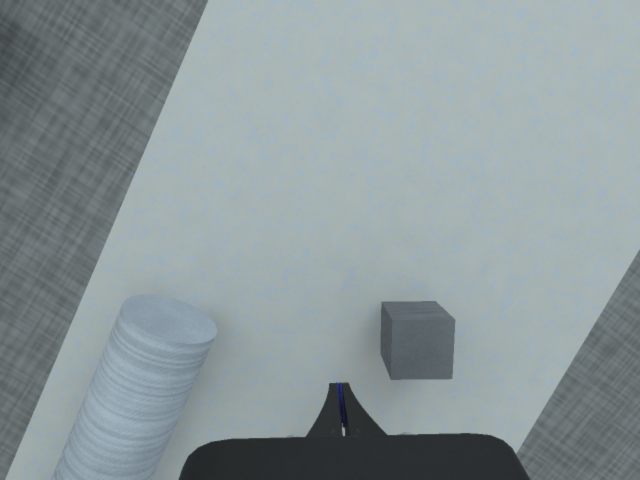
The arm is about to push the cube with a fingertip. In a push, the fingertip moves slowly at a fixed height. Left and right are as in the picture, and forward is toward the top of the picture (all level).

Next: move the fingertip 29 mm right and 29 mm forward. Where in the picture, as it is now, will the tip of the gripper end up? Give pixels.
(408, 320)

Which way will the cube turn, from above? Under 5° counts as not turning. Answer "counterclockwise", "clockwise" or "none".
clockwise

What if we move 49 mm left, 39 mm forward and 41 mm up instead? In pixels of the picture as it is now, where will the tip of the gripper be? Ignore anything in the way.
(189, 335)

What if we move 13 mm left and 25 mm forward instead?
(308, 331)
